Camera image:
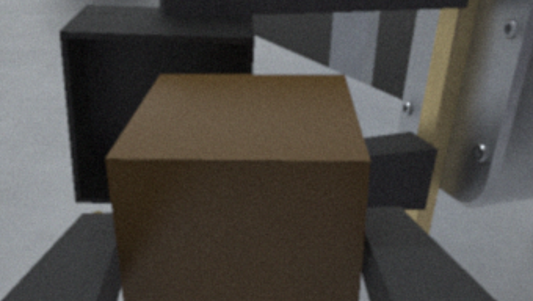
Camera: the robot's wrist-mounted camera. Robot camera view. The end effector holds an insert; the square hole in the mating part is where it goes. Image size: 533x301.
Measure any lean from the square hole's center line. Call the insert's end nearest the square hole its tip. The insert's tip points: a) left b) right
b
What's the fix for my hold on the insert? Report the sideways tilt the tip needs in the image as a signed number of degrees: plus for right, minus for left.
-5°
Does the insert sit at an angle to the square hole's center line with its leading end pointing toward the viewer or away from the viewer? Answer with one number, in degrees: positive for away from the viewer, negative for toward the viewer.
1
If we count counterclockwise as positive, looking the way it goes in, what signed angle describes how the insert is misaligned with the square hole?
3°
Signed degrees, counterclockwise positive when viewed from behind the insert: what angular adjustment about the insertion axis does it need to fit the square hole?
-3
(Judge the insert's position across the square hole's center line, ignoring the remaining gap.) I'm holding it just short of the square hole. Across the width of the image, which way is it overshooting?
To the right.
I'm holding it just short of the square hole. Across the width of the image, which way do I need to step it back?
To the left.
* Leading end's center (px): [252, 159]
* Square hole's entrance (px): [158, 125]
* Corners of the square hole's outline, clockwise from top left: [66, 38], [248, 44], [240, 203], [80, 198]
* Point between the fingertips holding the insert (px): [240, 223]
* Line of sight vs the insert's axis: 24°
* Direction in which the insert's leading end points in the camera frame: [0.09, -0.44, 0.89]
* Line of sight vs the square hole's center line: 23°
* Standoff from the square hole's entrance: 13.2 mm
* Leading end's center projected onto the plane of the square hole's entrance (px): [250, 133]
